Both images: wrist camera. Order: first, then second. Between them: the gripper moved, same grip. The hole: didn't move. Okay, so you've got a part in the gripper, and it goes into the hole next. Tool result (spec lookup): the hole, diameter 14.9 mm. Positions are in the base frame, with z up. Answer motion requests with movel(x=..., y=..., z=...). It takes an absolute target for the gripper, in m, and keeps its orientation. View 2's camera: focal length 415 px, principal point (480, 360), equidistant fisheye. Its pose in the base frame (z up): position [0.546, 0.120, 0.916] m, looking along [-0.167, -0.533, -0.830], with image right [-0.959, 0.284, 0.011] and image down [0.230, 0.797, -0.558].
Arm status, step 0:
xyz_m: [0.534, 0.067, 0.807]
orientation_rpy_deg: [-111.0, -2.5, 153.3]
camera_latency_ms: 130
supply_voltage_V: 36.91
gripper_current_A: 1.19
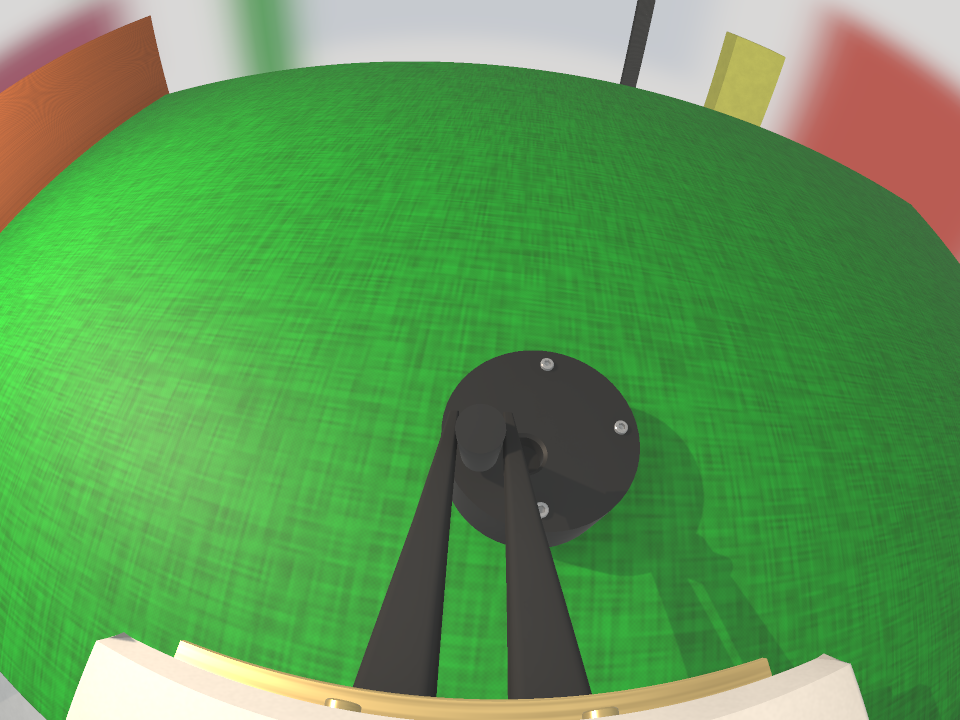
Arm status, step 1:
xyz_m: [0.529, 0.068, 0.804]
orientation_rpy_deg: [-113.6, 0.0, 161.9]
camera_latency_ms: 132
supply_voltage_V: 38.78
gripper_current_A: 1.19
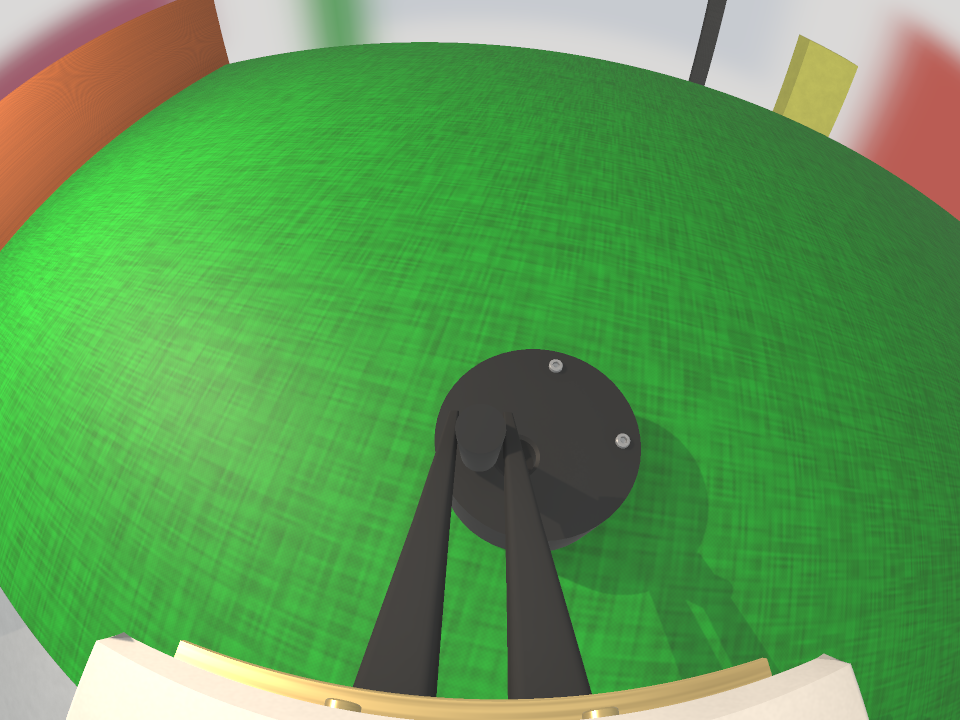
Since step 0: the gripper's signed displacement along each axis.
[-0.005, 0.001, -0.003]
